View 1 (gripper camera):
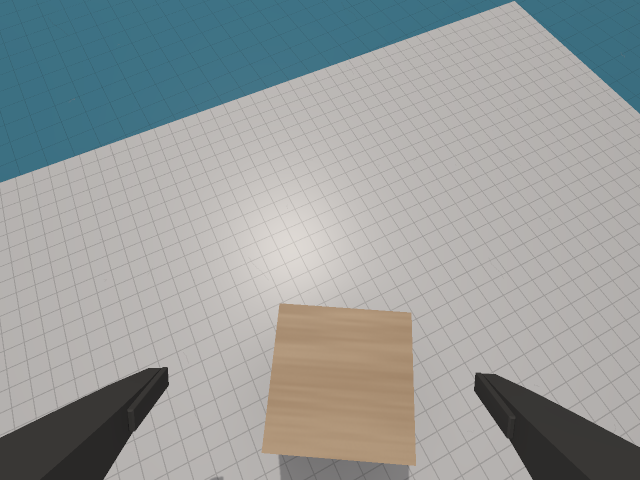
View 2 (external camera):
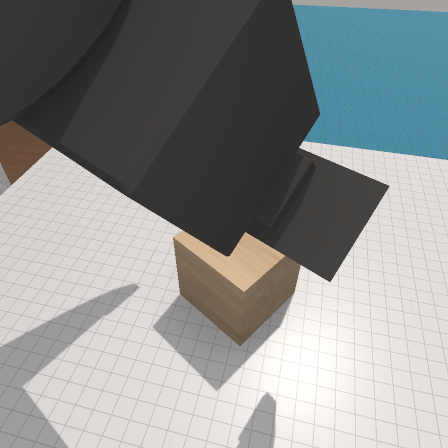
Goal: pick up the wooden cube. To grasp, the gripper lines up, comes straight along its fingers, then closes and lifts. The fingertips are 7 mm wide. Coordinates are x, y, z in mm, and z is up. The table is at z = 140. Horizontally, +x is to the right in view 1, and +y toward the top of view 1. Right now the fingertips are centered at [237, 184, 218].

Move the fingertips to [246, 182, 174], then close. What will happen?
It's held firmly, and lifts cleanly.
